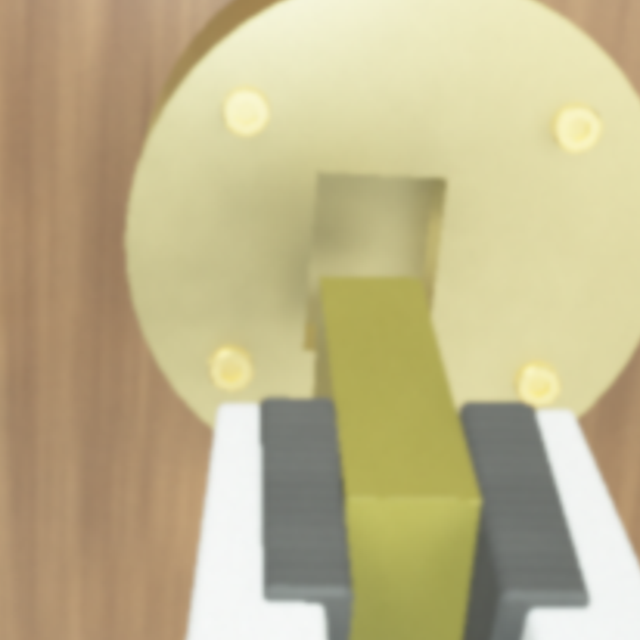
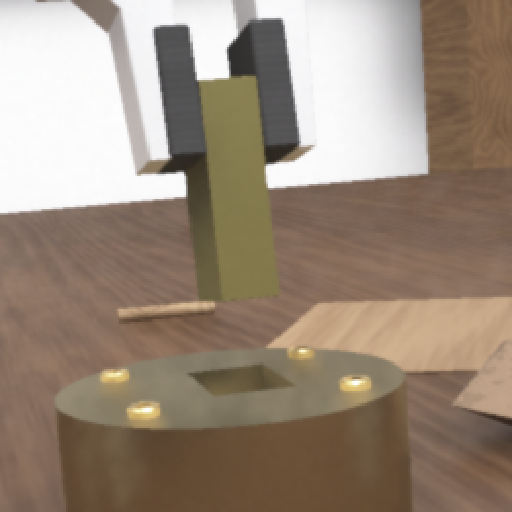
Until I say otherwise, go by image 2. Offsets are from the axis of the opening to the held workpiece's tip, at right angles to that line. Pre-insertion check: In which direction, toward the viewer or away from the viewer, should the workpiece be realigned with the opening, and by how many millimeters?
Toward the viewer, 5.4 mm

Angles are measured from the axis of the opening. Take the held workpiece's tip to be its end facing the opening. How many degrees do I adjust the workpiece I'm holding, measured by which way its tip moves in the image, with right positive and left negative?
-1.9°

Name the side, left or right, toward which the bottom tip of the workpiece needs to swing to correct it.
left

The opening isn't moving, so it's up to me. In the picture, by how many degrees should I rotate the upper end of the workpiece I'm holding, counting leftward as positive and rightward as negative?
-1.9°

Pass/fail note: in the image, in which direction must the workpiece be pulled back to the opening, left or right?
Left

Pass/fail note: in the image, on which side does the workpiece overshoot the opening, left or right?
Right

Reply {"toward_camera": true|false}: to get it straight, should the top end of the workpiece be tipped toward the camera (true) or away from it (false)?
{"toward_camera": true}

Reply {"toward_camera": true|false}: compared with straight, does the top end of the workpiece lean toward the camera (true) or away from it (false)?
{"toward_camera": false}
